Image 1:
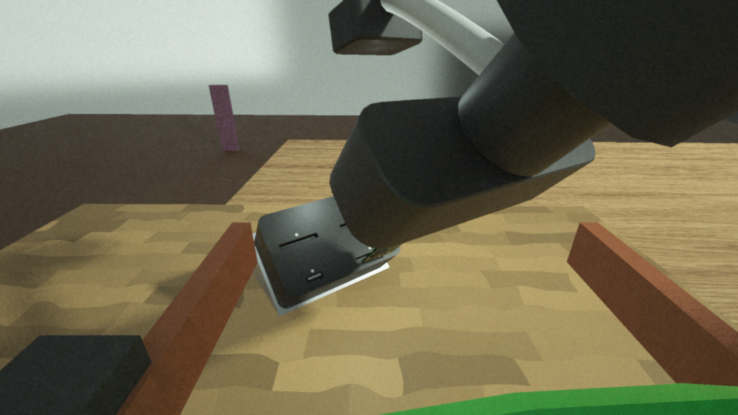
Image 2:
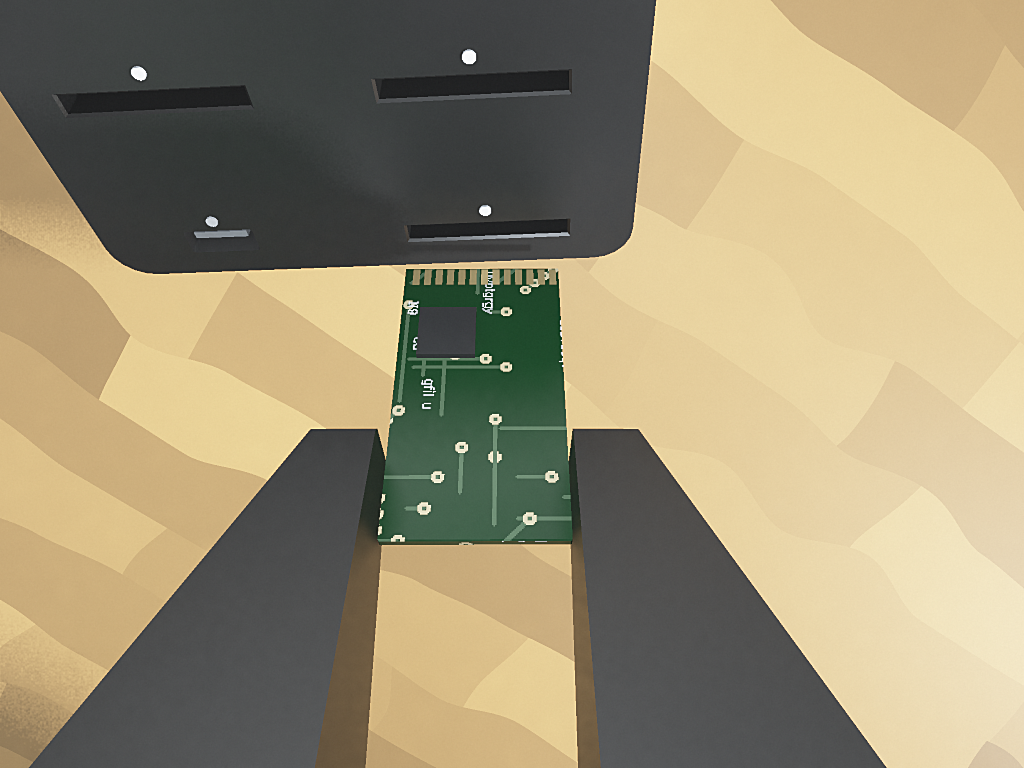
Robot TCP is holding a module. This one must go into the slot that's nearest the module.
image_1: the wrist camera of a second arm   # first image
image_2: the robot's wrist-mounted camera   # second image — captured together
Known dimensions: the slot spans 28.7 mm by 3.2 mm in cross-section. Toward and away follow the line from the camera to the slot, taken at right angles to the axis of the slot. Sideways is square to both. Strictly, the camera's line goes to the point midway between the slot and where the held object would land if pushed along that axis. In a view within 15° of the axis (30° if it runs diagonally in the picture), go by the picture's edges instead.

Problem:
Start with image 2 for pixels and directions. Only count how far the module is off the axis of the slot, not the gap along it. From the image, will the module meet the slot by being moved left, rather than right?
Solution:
No

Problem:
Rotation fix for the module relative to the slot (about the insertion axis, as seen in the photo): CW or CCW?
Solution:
CCW

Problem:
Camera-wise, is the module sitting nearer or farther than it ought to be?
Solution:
farther

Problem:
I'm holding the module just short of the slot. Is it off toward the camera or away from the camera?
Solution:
It's off away from the camera.
